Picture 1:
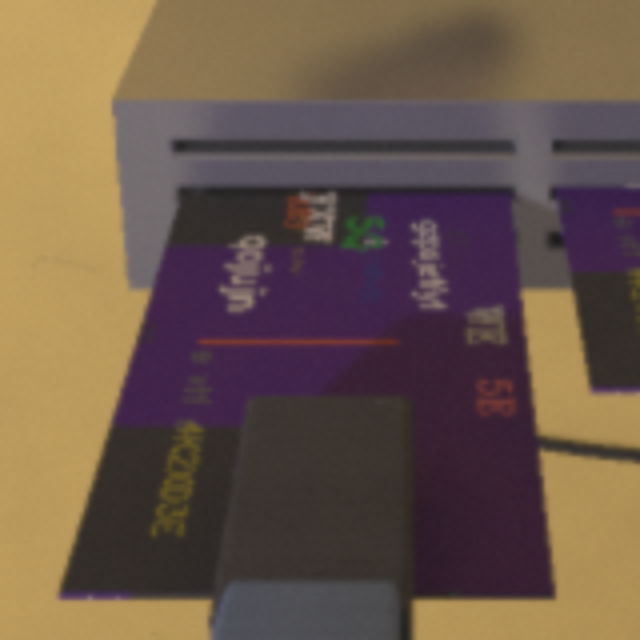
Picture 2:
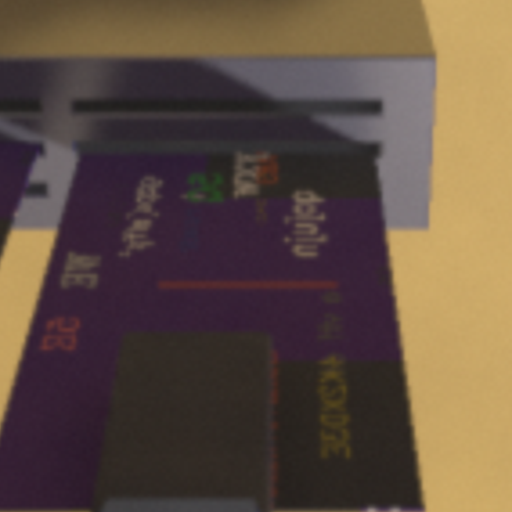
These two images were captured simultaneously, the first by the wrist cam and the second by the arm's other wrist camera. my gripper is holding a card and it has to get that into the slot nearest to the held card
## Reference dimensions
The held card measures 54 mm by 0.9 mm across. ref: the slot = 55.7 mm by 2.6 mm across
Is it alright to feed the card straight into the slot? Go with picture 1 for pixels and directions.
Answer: Yes. It's lined up and straight, so slide it straight in.
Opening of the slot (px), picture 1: (346, 195)
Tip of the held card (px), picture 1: (346, 196)
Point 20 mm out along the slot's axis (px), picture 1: (339, 261)
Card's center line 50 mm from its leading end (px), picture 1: (327, 388)
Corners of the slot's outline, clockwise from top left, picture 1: (176, 188), (515, 188), (514, 202), (177, 202)
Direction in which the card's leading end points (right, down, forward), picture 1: [0.00, -0.36, 0.93]
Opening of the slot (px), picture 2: (228, 149)
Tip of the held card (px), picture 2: (227, 155)
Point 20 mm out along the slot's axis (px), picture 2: (223, 208)
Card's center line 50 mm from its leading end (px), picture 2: (214, 326)
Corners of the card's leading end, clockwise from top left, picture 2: (86, 153), (368, 153), (368, 157), (87, 157)
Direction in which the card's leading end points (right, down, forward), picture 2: [0.00, -0.35, 0.94]
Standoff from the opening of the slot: 1.3 mm
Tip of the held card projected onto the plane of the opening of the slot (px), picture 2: (227, 152)
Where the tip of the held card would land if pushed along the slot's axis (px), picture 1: (346, 192)
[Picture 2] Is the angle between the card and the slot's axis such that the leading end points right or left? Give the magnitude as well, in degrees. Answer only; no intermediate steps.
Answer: 0°
